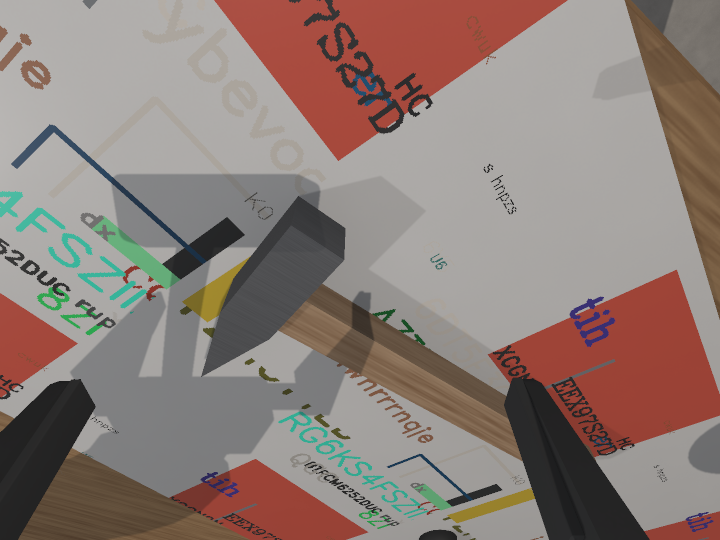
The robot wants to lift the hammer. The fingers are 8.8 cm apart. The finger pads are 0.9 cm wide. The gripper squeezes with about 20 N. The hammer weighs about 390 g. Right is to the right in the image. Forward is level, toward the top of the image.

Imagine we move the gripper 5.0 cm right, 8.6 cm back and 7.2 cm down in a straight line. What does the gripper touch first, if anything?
Nothing
